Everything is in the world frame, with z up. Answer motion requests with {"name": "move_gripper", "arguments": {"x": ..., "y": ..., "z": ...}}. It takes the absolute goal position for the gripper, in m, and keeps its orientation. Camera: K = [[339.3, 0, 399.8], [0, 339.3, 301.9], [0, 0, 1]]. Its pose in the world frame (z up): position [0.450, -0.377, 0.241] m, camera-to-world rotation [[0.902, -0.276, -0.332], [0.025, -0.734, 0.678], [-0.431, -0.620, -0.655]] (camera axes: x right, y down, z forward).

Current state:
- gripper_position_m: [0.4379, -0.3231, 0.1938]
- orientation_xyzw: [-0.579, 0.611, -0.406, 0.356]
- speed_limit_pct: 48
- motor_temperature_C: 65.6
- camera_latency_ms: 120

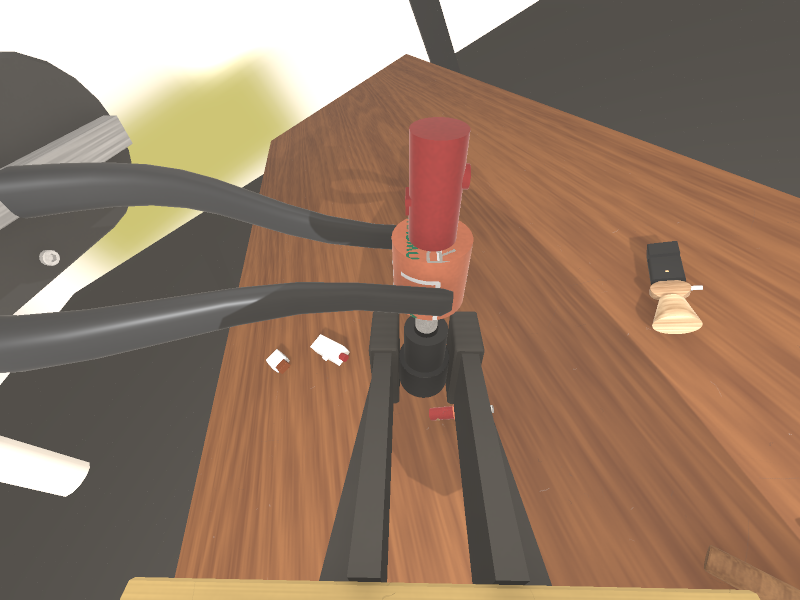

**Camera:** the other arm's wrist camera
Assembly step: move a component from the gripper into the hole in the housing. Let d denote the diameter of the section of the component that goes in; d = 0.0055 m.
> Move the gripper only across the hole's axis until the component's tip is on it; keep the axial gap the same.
{"name": "move_gripper", "arguments": {"x": 0.4379, "y": -0.3231, "z": 0.1938}}
